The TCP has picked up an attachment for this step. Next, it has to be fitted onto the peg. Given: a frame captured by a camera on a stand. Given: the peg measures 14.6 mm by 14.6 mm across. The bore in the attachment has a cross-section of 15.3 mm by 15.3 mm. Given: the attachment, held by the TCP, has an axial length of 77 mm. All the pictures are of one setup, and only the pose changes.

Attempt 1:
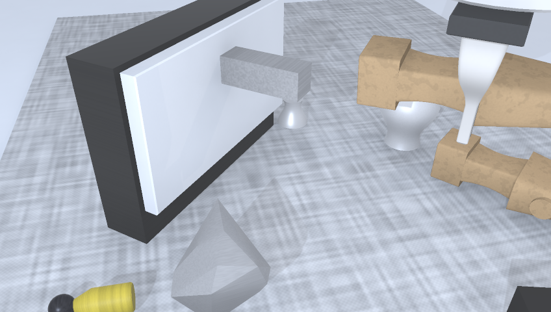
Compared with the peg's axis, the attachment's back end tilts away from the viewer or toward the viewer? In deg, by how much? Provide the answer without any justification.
2° away

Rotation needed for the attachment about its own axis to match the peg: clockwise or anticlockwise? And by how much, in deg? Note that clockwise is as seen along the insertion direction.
5° clockwise

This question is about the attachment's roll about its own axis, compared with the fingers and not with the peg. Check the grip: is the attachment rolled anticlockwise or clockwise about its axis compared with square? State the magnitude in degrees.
0°

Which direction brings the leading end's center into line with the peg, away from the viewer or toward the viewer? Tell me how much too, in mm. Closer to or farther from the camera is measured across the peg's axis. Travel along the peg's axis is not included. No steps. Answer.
1.2 mm away

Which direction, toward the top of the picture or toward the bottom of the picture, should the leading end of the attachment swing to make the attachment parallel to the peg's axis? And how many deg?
4° up
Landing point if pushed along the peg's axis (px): (309, 57)
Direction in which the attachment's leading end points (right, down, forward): [-0.91, -0.20, 0.36]
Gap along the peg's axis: 27.0 mm

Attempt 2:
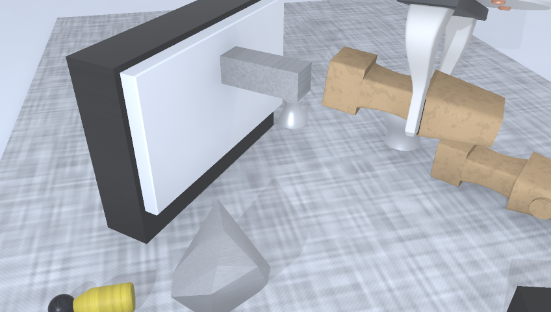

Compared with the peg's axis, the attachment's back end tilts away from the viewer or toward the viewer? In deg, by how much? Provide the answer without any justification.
6° away

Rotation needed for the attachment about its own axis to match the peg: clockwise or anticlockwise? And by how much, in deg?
2° anticlockwise

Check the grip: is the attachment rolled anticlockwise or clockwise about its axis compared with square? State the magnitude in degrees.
16° anticlockwise

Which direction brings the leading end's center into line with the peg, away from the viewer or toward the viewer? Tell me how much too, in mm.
12.6 mm toward

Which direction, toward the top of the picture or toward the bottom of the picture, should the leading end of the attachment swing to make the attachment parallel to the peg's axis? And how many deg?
3° down
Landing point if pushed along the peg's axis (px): (316, 71)
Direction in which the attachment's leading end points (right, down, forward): [-0.91, -0.31, 0.28]
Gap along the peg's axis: 8.7 mm

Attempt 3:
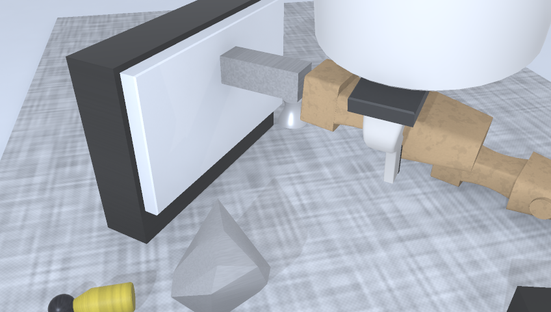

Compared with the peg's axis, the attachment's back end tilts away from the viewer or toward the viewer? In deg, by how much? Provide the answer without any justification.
1° toward

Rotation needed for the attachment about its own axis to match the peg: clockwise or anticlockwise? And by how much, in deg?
1° clockwise

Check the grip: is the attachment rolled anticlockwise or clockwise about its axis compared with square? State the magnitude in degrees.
12° clockwise

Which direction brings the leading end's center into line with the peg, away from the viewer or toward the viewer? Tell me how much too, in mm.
0.5 mm toward

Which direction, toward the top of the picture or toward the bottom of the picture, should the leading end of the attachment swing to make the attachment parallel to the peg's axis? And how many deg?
5° down
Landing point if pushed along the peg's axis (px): (303, 86)
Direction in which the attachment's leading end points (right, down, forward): [-0.86, -0.34, 0.38]
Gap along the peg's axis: 5.0 mm

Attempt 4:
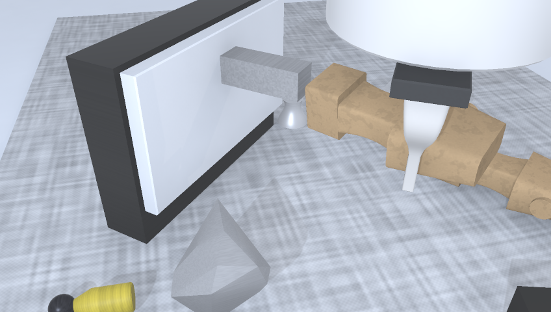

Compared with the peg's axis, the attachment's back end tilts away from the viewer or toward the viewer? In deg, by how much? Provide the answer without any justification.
10° toward

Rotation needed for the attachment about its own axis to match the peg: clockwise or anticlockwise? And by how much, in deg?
10° clockwise

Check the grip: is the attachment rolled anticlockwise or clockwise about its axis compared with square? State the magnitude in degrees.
7° anticlockwise

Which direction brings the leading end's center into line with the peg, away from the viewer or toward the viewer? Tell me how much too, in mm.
2.1 mm away

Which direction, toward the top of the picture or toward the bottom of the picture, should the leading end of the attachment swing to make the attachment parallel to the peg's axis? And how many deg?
5° down
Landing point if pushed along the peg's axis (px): (300, 90)
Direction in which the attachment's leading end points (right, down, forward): [-0.78, -0.35, 0.52]
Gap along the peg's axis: 10.1 mm

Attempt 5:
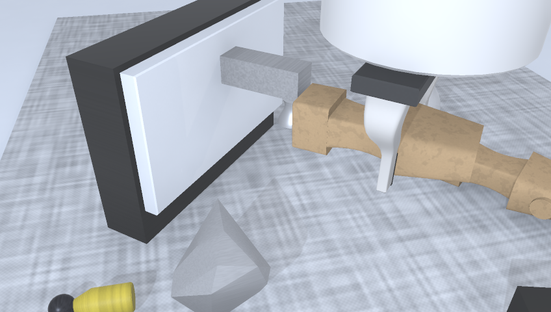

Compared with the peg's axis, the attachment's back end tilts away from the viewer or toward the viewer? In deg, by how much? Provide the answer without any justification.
1° away

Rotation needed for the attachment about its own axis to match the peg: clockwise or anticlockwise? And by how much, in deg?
0°

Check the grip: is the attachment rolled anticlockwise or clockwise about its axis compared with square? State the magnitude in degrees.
0°

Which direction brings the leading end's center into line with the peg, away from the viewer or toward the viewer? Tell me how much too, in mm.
2.8 mm away

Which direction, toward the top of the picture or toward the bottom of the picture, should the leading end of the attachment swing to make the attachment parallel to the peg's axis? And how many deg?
2° up
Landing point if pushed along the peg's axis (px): (294, 112)
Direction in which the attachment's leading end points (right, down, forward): [-0.90, -0.24, 0.37]
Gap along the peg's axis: 3.9 mm

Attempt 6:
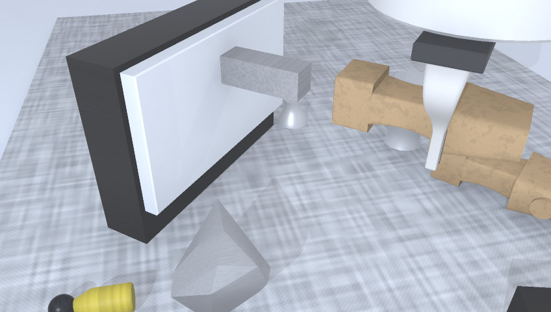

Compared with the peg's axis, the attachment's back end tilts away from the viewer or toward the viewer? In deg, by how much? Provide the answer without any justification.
0°

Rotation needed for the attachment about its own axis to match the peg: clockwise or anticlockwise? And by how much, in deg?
0°

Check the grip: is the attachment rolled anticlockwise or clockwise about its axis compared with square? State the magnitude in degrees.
0°

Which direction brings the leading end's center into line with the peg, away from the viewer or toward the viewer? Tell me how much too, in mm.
0.0 mm

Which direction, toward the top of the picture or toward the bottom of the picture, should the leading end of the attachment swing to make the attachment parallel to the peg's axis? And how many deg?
0°
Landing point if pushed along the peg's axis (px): (304, 82)
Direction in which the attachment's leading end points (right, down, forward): [-0.88, -0.27, 0.39]
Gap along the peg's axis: 19.1 mm

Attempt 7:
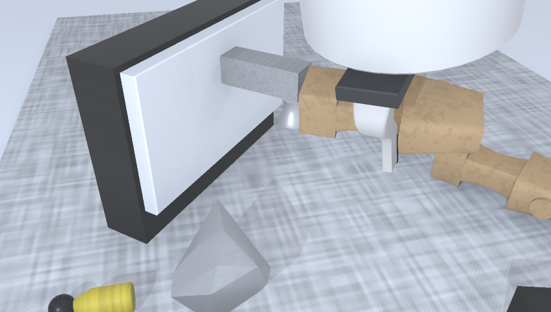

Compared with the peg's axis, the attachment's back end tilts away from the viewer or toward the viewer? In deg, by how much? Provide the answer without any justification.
11° away

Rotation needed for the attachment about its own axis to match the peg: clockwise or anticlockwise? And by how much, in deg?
12° clockwise

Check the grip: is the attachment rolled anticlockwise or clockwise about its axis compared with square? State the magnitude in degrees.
0°

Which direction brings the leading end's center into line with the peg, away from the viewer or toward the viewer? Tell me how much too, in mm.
2.1 mm away

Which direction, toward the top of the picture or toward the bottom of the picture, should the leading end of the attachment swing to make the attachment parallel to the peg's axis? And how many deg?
6° up
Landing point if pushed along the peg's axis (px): (299, 98)
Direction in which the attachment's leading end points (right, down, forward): [-0.96, -0.15, 0.22]
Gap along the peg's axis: 2.9 mm

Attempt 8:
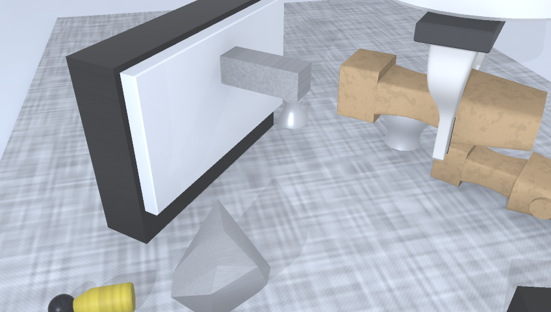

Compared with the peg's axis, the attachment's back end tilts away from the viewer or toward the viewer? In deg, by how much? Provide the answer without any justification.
2° toward

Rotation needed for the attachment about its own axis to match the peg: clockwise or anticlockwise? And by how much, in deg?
0°

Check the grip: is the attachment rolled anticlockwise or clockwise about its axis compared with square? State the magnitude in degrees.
0°

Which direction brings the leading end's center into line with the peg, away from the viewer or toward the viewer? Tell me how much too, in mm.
3.8 mm away

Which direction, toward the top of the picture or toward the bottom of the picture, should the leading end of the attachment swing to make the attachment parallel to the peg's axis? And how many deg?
1° up
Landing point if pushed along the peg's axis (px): (303, 71)
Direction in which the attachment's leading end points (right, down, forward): [-0.87, -0.26, 0.42]
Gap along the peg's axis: 21.7 mm
